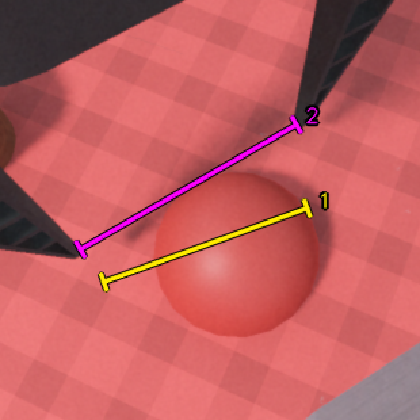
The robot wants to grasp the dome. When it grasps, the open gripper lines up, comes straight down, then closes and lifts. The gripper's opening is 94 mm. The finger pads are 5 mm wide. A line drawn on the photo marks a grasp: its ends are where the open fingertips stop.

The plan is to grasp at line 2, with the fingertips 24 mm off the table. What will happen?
The fingers miss it, and close on air.
